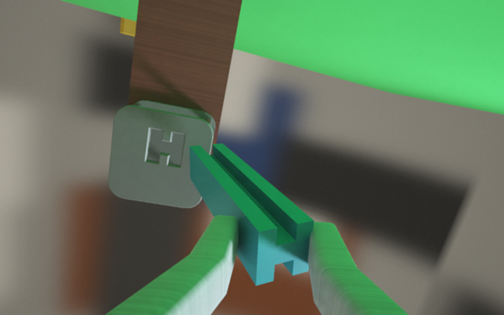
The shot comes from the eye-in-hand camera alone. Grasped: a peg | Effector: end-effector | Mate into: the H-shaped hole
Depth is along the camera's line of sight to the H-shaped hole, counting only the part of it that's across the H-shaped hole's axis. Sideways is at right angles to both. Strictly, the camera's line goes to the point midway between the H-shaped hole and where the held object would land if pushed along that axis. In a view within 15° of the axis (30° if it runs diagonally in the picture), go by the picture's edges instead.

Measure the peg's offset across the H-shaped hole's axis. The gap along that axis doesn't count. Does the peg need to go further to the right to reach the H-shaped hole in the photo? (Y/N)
N
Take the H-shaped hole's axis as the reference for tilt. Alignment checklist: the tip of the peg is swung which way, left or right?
left
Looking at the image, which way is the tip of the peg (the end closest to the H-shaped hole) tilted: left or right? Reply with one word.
left
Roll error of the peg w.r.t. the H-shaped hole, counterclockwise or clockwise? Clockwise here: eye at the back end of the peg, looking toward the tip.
counterclockwise
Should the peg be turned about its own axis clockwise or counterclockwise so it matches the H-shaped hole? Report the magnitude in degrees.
10° clockwise
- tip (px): [206, 160]
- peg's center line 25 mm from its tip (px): [219, 175]
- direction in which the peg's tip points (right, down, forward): [-0.40, -0.30, 0.87]
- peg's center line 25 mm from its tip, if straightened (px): [203, 174]
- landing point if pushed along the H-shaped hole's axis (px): [207, 155]
